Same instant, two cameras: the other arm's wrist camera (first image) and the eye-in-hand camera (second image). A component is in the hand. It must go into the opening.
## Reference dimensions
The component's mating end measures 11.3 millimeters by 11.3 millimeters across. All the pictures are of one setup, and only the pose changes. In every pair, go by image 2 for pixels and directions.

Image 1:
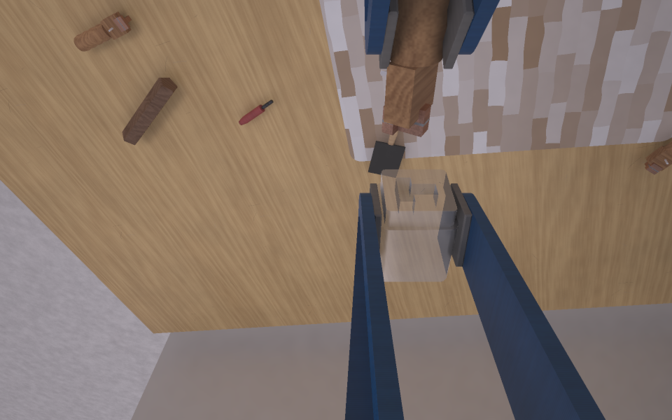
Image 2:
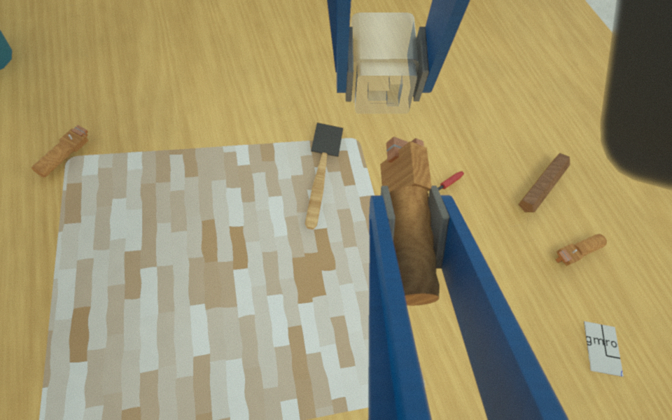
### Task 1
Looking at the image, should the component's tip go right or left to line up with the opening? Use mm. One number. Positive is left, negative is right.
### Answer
+5.0

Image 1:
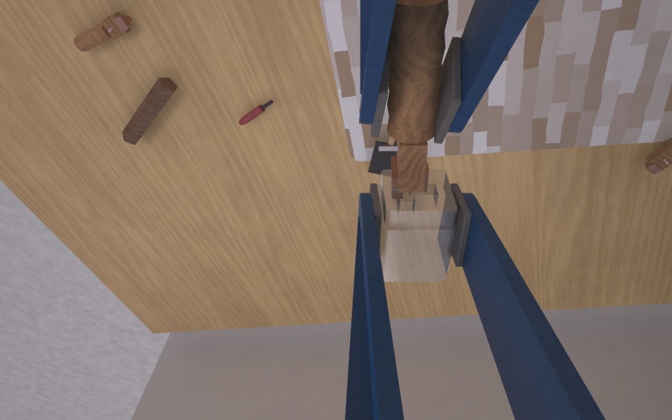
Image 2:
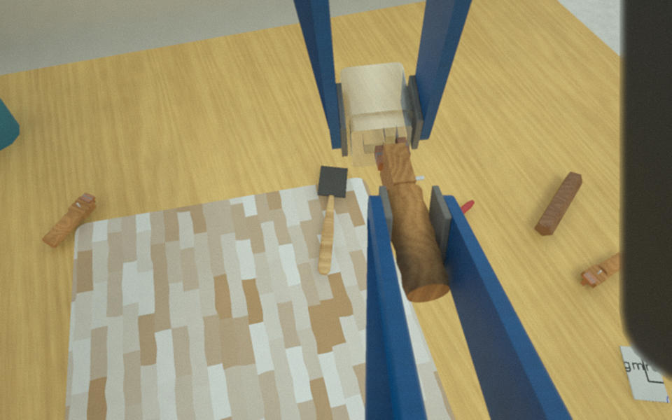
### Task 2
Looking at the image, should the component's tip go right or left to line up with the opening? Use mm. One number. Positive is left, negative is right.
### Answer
+2.9

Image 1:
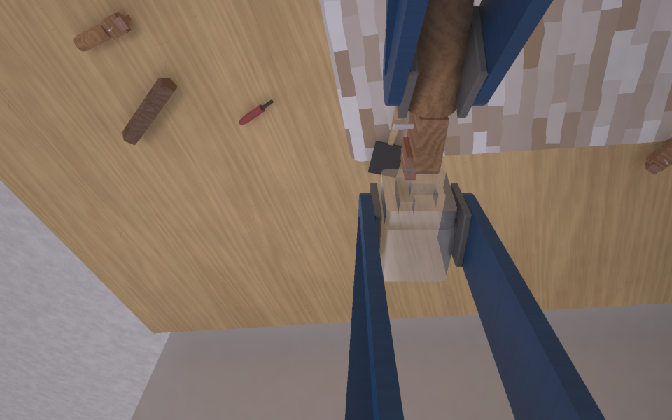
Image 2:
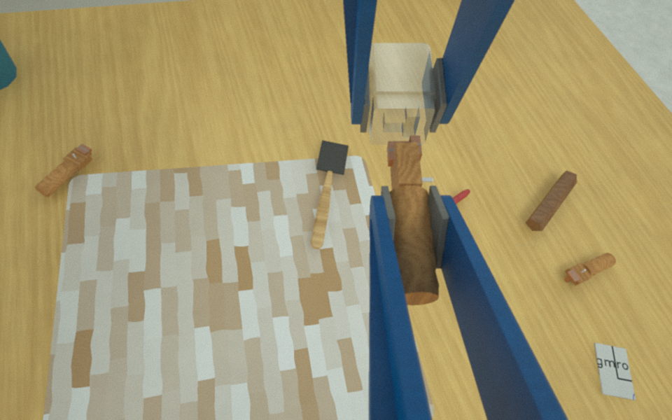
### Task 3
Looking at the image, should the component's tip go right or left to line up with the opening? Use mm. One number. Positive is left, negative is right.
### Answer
0.0
